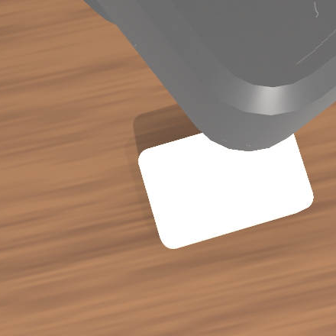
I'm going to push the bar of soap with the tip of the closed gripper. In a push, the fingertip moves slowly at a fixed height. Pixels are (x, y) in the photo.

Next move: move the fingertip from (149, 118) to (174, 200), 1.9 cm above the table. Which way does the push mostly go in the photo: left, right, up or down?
down

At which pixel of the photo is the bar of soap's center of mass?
(224, 181)

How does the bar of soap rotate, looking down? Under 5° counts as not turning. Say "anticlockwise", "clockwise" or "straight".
anticlockwise
